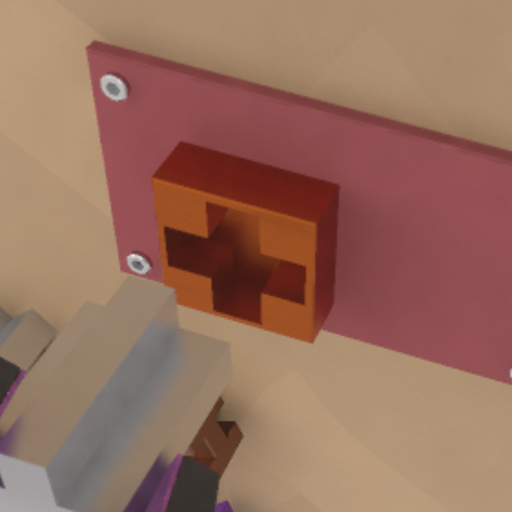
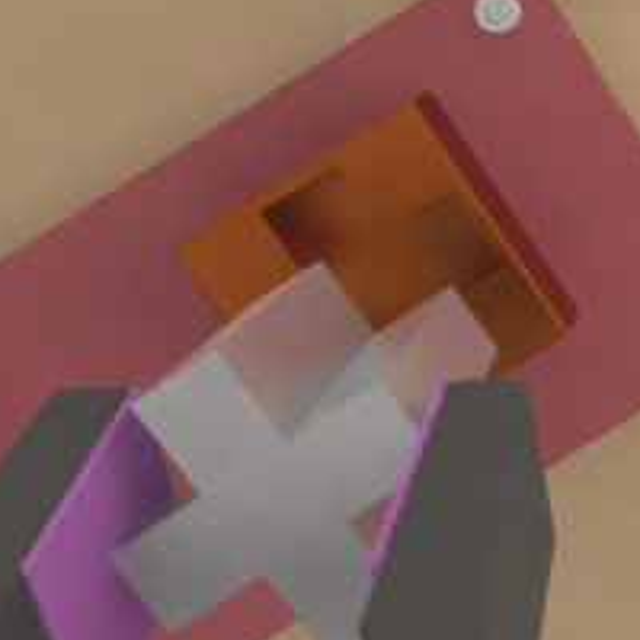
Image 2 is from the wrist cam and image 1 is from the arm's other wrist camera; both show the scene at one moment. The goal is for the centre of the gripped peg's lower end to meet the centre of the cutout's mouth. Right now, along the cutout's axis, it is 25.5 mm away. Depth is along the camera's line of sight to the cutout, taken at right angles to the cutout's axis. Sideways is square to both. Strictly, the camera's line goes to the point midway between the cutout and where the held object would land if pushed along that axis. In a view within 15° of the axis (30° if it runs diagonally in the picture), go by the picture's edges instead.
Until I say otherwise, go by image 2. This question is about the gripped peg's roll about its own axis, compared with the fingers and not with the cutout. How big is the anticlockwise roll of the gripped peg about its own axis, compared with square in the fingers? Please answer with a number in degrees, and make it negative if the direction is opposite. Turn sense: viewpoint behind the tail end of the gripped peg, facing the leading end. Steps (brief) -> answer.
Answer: Across its leading end, its midline runs from (286, 282) to (443, 491)
Square in the fingers, that would run from (354, 260) to (377, 512)
So it's rolled about 31° anticlockwise
Answer: 31
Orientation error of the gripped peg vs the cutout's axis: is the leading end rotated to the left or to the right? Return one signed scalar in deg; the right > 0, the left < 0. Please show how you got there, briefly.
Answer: Leading end at (366, 388)
30 mm back along its center line: (293, 483)
If it were straight, that would be at (288, 486)
The difference has a component of 5.5 px to the right
At about 12.8 px/mm, that's 5.5 / 12.8 = 0.4 mm
Its tail end leans asin(0.4 / 30) = 1° that way, so its leading end points to the left
Answer: -1
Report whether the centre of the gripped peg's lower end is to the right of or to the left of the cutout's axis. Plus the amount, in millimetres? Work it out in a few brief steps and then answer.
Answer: Leading end at (366, 388), cutout at (372, 292)
Gap along the axis ≈ 25.5 mm
Pushed straight in, it lands at (414, 327)
Its miss has a component of 39.9 px to the right
Scale that way ≈ 9.39 px/mm
Offset = 39.9 / 9.39 = 4.2 mm
Answer: right, 4.2 mm
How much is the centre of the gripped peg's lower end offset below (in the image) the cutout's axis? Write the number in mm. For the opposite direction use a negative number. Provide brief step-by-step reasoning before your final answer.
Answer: Leading end at (366, 388), cutout at (372, 292)
Gap along the axis ≈ 25.5 mm
Pushed straight in, it lands at (414, 327)
Its miss has a component of 35.3 px toward the bottom of the picture
Scale that way ≈ 8.95 px/mm
Offset = 35.3 / 8.95 = 3.9 mm
Answer: 3.9
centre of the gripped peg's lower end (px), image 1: (160, 337)
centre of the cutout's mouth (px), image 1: (235, 266)
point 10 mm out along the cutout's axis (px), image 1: (211, 302)
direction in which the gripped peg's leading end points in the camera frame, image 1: [0.29, -0.68, 0.67]
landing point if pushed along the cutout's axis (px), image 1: (225, 240)
